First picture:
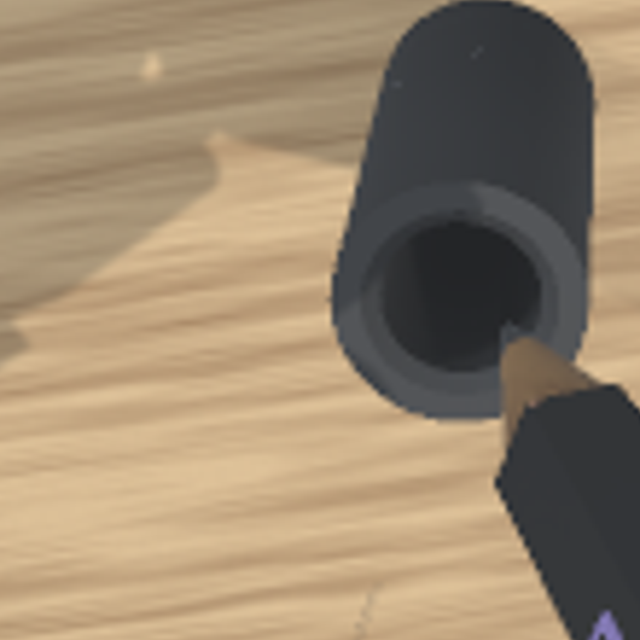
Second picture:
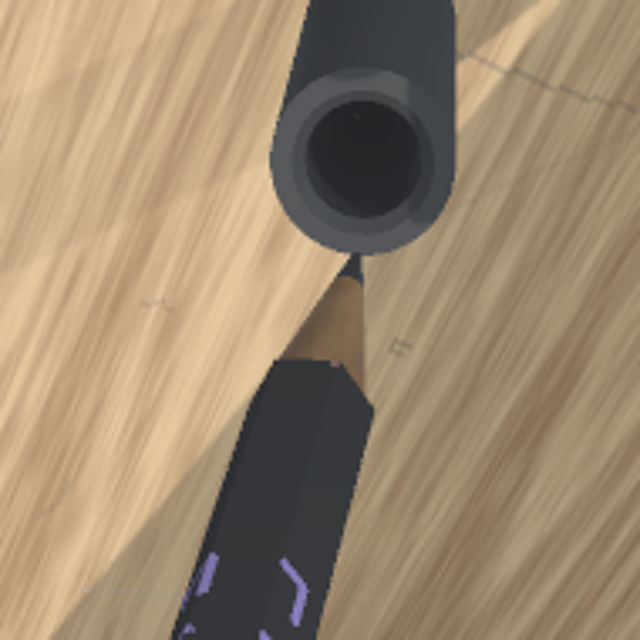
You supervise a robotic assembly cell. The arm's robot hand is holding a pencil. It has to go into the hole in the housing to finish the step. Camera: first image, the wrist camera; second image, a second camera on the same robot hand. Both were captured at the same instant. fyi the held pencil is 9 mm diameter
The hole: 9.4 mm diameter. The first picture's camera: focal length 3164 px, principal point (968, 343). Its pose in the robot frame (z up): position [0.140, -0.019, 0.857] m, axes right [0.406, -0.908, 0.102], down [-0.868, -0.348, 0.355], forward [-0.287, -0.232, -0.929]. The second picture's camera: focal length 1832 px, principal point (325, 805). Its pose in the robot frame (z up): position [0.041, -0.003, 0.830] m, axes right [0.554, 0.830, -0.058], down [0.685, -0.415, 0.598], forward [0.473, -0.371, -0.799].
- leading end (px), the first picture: (508, 331)
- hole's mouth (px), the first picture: (460, 303)
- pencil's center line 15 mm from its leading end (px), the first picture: (563, 429)
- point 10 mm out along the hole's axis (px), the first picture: (451, 366)
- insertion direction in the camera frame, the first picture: [-0.10, -0.35, 0.93]
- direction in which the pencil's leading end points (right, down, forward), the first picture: [-0.32, -0.34, 0.89]
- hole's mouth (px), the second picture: (362, 164)
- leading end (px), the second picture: (356, 257)
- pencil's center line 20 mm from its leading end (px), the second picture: (311, 410)
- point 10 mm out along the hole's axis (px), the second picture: (357, 206)
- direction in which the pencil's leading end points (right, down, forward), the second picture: [0.17, -0.73, 0.66]
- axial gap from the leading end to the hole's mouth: 10 mm
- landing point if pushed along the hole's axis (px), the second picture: (362, 212)
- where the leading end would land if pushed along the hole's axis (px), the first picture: (514, 269)
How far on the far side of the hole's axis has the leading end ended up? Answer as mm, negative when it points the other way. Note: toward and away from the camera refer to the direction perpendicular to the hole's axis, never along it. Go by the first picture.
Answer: -3
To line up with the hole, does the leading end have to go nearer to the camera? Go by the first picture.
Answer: no
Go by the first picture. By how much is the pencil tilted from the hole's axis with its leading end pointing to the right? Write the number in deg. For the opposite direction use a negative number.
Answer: -12.3
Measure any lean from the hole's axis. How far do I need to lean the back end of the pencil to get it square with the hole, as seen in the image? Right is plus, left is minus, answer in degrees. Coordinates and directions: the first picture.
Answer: -12.3°
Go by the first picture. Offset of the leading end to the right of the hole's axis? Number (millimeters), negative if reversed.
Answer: 3
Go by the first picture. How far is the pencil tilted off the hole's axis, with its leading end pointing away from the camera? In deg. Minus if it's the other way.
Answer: 2.2
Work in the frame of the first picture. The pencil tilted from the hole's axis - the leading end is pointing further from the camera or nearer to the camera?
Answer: further
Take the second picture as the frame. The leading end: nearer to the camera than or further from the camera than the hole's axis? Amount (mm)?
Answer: further, 4 mm
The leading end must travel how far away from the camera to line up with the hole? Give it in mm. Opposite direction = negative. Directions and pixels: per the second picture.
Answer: -4
